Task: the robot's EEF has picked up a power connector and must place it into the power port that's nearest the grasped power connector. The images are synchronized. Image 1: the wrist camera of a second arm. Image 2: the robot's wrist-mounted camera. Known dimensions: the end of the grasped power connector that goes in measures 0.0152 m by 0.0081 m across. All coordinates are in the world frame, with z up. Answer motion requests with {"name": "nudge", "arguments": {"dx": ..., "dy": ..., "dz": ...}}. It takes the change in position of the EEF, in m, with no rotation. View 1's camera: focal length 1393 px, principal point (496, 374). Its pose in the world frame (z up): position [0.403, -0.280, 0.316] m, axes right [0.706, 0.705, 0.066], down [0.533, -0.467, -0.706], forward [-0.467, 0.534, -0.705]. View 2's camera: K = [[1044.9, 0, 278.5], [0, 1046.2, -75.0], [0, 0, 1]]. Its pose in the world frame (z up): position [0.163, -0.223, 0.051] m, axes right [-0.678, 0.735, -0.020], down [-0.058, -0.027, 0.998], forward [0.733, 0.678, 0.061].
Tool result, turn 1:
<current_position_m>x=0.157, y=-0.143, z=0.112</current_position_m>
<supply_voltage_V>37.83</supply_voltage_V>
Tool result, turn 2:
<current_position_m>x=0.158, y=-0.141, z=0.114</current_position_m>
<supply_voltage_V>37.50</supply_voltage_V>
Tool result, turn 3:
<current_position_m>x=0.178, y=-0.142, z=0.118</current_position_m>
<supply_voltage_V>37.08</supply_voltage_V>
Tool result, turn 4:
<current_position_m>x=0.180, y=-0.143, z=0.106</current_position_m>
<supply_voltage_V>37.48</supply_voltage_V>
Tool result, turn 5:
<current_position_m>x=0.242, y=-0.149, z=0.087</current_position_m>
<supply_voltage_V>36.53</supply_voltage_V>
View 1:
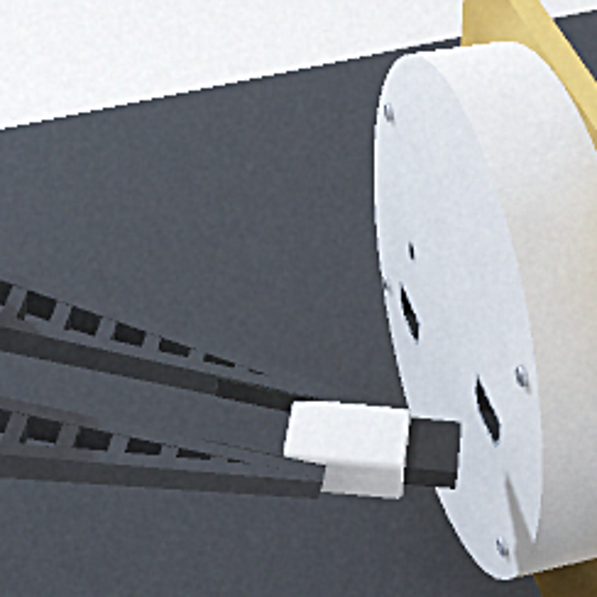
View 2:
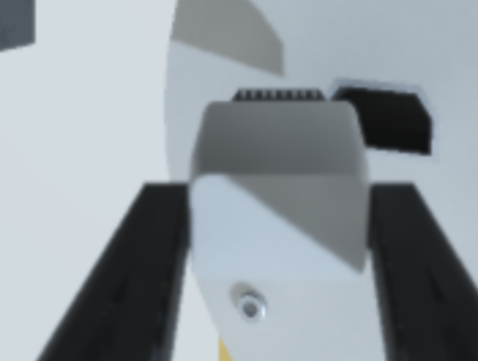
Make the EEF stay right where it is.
{"name": "nudge", "arguments": {"dx": 0.000, "dy": 0.000, "dz": 0.000}}
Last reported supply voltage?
36.53 V
